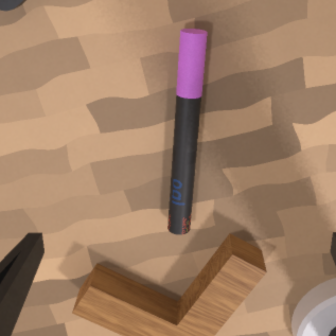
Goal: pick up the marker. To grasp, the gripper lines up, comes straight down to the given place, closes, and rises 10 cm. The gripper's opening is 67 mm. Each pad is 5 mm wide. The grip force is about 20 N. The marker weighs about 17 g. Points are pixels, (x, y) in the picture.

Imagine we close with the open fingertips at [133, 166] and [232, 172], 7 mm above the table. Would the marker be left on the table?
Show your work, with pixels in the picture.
Way in: clear.
The fingers overlap it by 9 mm from their tips.
Width at the pads: 15 mm
Once gripped, the pads press on it head-on.
Weight: about 17 g
Center of mass: [185, 137], 25 mm horizontally from the middle of where it's gripped
The pads can hold that.
Answer: No.
